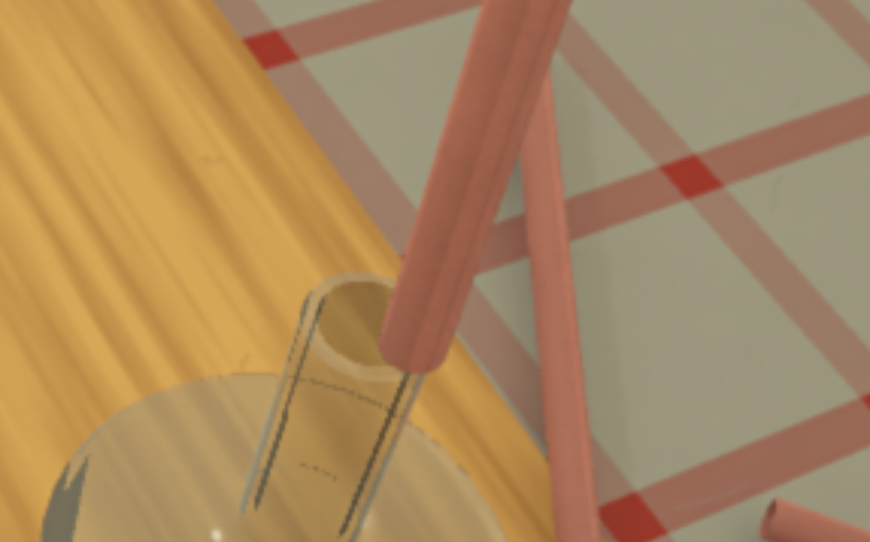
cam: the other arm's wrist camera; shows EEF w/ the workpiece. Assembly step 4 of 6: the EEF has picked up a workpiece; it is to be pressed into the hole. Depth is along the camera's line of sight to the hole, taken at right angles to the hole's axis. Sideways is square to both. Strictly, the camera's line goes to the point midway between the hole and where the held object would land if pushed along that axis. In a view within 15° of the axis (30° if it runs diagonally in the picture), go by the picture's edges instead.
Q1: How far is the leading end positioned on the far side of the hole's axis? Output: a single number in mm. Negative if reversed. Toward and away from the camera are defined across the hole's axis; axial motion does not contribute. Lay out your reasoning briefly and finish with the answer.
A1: Leading end at [412, 347], hole at [371, 323]
Gap along the axis ≈ 0.3 mm
Pushed straight in, it lands at [411, 349]
Its miss has a component of 10.9 px closer to the camera
Scale that way ≈ 8.55 px/mm
Offset = 10.9 / 8.55 = 1.3 mm
Final answer: -1.3
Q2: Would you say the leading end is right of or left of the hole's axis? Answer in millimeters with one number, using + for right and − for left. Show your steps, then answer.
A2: Leading end at [412, 347], hole at [371, 323]
Gap along the axis ≈ 0.3 mm
Pushed straight in, it lands at [411, 349]
Its miss has a component of 47.4 px right
Scale that way ≈ 11.42 px/mm
Offset = 47.4 / 11.42 = 4.2 mm
Final answer: 4.2
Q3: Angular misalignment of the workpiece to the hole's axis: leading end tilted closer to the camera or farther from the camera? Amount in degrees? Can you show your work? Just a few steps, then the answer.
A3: If it were straight, the workpiece would be seen about 41° from end-on
It's seen about 44° from end-on
Its top leans 44 - 41 = 3° farther from the camera, so its leading end points closer to the camera
Final answer: 3 deg closer
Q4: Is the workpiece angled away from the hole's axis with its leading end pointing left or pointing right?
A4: Right
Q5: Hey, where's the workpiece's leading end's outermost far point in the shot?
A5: [421, 324]
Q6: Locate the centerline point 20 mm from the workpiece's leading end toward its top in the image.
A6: [467, 180]
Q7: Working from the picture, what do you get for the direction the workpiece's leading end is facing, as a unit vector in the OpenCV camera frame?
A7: [-0.08, 0.60, 0.79]
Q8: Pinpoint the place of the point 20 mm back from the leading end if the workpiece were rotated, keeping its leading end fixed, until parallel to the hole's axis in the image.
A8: [475, 191]
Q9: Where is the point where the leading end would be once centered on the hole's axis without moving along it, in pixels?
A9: [371, 321]
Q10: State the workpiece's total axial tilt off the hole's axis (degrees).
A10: 4
